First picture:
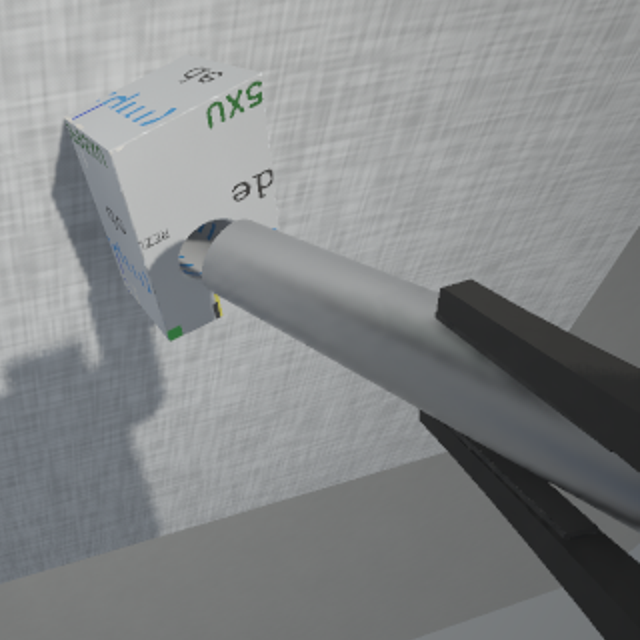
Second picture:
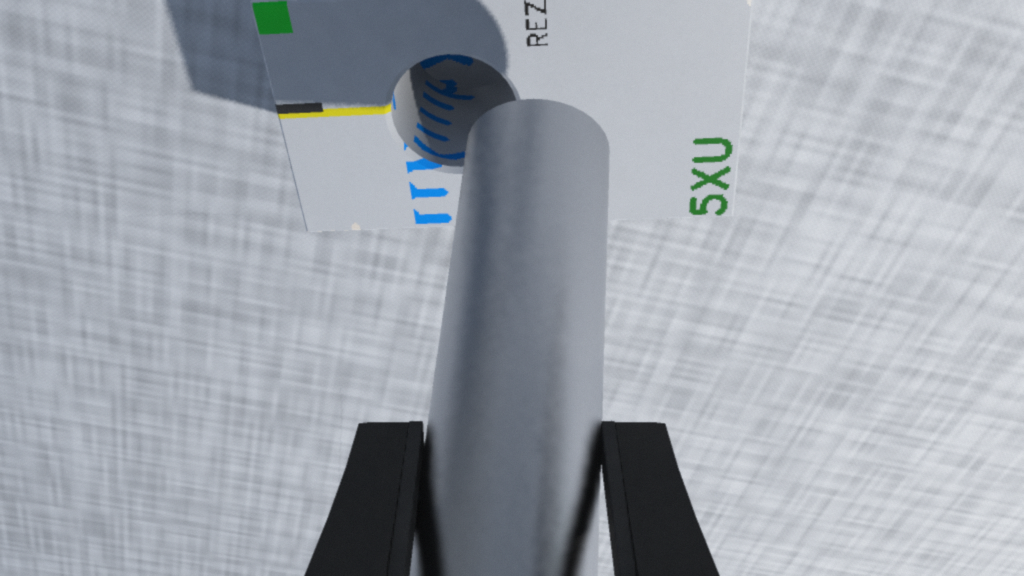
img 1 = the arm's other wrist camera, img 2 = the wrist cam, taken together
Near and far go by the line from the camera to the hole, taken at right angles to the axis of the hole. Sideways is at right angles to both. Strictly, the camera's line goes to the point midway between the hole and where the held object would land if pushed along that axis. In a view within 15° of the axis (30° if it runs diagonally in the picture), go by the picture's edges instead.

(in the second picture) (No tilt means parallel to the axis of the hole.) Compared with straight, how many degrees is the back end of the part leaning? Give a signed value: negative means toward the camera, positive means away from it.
+16°

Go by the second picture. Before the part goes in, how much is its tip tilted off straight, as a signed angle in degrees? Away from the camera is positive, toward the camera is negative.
-16°

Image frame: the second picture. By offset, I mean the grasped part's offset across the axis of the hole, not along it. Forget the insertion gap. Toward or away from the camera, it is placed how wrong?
Too much toward the camera

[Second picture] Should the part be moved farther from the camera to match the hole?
Yes

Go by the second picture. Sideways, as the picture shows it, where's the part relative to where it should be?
Too far right
